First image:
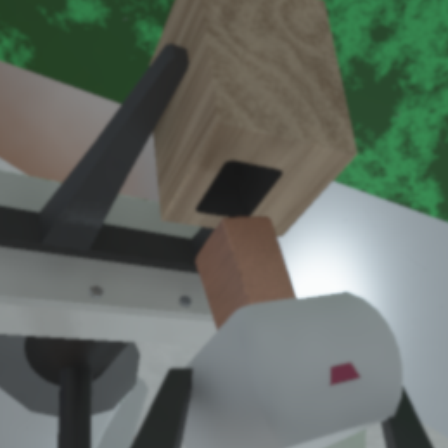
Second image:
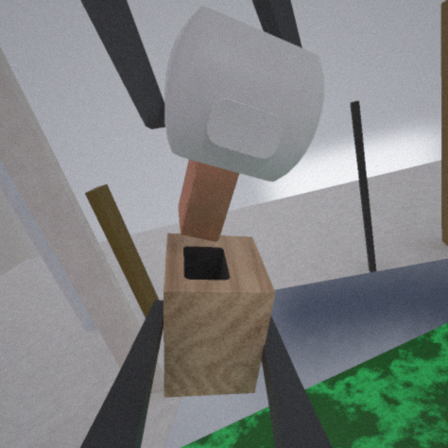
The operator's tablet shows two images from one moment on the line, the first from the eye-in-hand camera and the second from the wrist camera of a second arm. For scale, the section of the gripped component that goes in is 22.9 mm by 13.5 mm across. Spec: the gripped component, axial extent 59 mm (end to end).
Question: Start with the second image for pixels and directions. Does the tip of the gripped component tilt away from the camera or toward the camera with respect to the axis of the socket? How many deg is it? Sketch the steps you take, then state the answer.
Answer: If it were straight, the gripped component would be seen about 67° from end-on
It's seen about 67° from end-on
Its rear end leans 67 - 67 = 0°
Final answer: 0°
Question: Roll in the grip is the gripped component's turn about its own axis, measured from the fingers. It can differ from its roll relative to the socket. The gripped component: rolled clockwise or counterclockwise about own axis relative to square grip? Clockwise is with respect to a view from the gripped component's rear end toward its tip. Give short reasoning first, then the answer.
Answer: Across its tip, its midline runs from (179, 221) to (213, 228)
Square in the fingers, that would run from (180, 224) to (211, 225)
So it's rolled about 23° clockwise
Final answer: clockwise
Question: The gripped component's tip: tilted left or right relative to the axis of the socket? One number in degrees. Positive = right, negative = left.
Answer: -11
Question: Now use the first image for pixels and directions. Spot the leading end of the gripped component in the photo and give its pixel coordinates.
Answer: (231, 237)
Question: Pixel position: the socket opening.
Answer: (238, 192)
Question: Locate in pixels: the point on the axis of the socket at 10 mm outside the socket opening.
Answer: (242, 223)
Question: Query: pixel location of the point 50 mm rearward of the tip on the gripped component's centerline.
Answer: (289, 418)
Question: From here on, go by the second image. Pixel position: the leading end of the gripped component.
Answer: (196, 224)
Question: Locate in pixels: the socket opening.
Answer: (205, 261)
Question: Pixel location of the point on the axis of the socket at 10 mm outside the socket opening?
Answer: (207, 238)
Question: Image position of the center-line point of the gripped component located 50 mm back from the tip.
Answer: (237, 70)
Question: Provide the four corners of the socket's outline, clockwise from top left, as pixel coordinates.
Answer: (183, 245), (223, 247), (230, 280), (184, 279)
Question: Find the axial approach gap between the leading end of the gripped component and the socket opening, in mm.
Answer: 15.1 mm
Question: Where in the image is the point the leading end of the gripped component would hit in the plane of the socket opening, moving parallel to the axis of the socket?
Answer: (194, 261)
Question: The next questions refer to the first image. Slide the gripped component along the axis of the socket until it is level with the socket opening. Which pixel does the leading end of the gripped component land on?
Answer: (224, 188)
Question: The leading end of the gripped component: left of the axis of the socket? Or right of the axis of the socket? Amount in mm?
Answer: left, 3.4 mm
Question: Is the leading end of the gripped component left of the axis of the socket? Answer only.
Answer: yes
